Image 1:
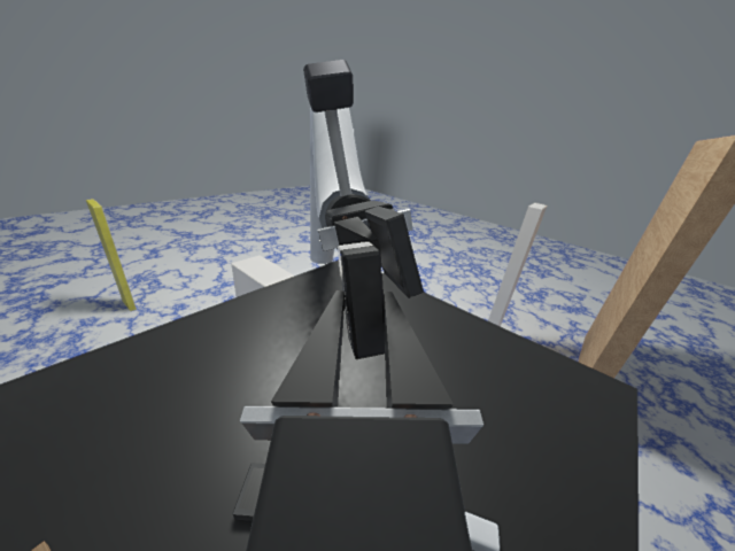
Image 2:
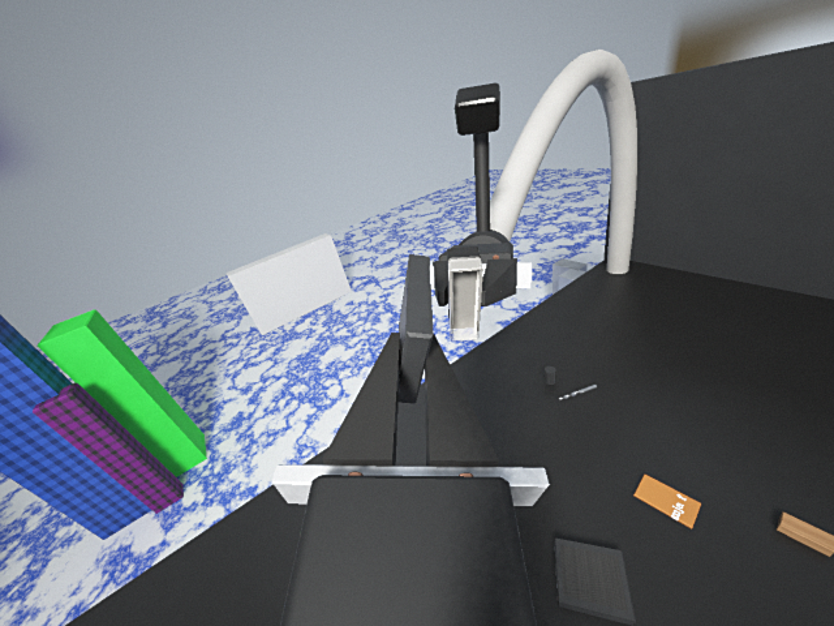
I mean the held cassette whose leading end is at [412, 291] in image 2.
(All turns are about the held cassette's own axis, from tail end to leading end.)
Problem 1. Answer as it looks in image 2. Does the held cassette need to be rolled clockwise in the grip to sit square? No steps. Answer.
No
